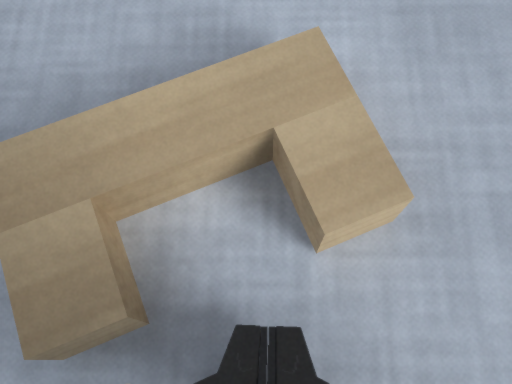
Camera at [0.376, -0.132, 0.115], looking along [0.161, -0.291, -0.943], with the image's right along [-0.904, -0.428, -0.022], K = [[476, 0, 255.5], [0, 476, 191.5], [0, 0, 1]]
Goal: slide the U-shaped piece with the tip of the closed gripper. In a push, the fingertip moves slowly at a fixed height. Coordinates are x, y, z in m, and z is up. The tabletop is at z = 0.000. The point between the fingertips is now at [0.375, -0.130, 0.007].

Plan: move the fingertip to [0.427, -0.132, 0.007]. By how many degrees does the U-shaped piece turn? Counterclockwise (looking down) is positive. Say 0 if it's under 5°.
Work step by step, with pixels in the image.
The push goes from [267, 369] to [64, 258].
In the image, it goes mostly left.
The center of mass is at [188, 173].
The push's line passes below the center of mass.
Pushing left, below the center of mass, turns it clockwise.
Answer: -35

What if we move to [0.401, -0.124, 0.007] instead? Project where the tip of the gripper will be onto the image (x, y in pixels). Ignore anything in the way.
[147, 340]
